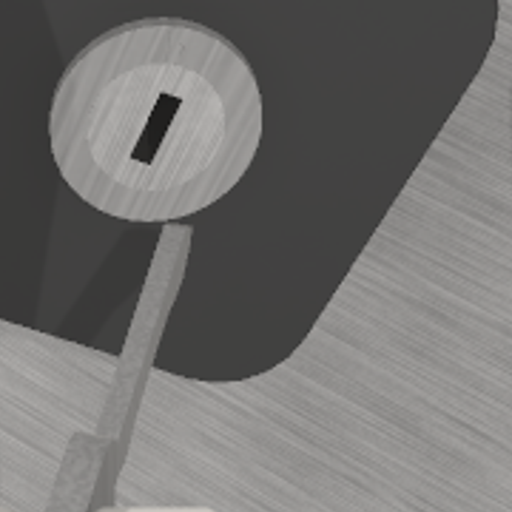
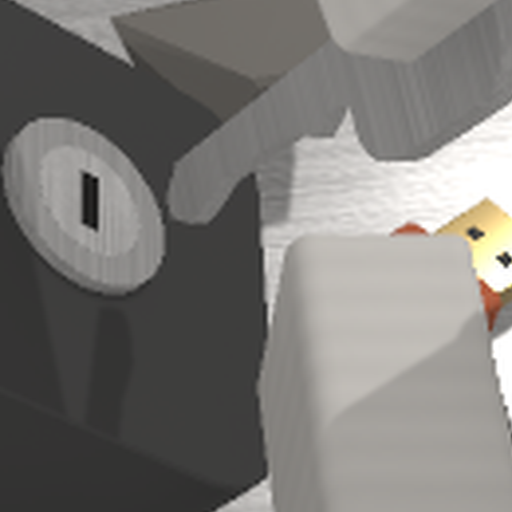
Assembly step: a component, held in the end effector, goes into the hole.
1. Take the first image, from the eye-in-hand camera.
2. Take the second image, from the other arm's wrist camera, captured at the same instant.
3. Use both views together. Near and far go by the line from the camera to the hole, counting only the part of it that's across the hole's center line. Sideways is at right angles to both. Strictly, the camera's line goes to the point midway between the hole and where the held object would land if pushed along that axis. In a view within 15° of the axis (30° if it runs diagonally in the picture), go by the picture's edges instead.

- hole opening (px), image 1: (155, 128)
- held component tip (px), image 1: (180, 233)
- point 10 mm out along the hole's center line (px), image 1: (161, 187)
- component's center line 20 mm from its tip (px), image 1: (129, 390)
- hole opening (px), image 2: (89, 200)
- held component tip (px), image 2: (177, 206)
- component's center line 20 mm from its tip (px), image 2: (286, 124)
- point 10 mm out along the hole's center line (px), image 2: (153, 148)
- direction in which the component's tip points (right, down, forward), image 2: [-0.35, 0.25, 0.90]
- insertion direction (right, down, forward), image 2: [-0.55, 0.42, 0.72]
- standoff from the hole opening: 9 mm
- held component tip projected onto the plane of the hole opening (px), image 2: (121, 250)
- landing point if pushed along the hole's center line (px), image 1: (175, 182)

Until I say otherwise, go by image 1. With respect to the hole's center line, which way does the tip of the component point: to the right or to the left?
right

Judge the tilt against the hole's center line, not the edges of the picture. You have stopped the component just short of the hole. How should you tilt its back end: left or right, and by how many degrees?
Right, 16.9°

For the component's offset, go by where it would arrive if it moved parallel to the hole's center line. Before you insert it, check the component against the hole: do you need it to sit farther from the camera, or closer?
Closer

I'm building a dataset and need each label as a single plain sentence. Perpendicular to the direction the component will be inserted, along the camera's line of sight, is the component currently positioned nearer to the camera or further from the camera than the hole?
It is positioned further from the camera.

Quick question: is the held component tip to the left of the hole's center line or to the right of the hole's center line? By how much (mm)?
1 mm right

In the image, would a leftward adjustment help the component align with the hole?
Yes

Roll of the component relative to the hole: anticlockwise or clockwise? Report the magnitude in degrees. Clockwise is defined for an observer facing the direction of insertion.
21.6 degrees anticlockwise

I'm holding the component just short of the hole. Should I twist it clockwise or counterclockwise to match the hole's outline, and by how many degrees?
Clockwise, 21.6 degrees.

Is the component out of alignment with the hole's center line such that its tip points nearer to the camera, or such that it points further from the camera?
nearer

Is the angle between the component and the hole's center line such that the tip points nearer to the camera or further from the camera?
nearer
